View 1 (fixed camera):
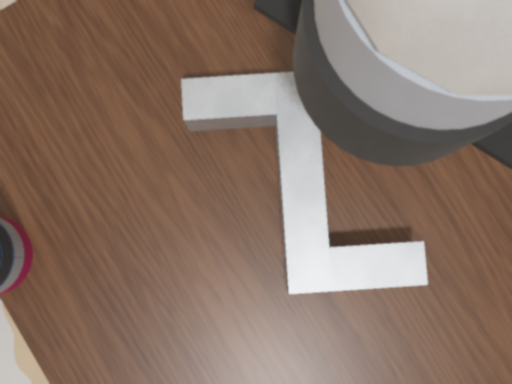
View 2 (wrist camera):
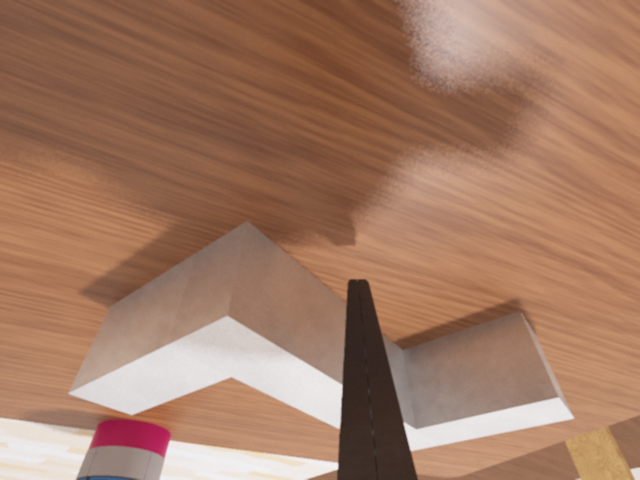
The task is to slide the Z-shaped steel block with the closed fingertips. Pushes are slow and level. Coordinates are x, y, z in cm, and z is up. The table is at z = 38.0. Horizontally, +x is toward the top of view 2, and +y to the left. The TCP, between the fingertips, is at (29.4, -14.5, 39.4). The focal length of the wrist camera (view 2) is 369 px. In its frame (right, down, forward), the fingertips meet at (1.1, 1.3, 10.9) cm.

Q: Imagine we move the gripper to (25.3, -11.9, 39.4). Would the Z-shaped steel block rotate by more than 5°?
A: Yes.

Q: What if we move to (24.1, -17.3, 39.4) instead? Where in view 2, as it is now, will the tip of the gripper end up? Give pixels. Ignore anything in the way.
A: (417, 366)
